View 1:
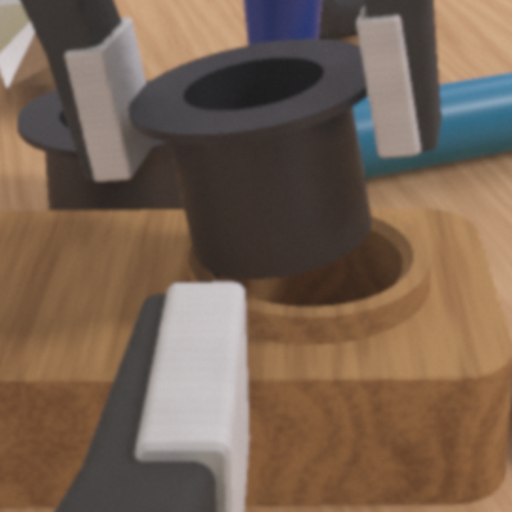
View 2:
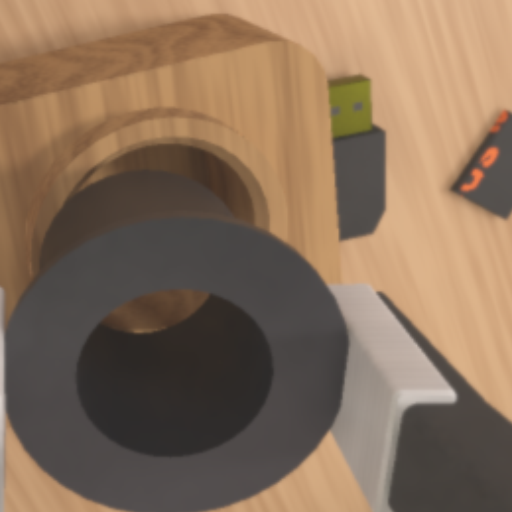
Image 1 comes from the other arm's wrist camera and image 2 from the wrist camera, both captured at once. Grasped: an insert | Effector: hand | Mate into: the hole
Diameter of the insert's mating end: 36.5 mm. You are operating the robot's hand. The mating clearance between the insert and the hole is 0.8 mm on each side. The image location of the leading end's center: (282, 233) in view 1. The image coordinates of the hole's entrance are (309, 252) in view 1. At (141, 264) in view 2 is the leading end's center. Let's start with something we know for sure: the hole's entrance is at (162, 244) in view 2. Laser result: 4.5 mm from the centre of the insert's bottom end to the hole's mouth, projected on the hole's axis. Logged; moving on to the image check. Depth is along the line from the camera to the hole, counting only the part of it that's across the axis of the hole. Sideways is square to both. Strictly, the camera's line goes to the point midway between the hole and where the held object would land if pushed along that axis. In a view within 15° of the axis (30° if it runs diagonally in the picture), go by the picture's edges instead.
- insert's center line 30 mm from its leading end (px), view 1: (256, 96)
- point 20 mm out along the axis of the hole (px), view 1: (309, 162)
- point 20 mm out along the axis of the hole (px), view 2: (202, 299)
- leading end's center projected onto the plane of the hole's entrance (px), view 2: (133, 253)
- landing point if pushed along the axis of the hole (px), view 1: (282, 253)
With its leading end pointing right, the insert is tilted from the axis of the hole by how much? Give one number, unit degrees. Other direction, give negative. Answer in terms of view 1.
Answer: 9
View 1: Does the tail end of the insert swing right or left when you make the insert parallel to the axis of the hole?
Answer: right
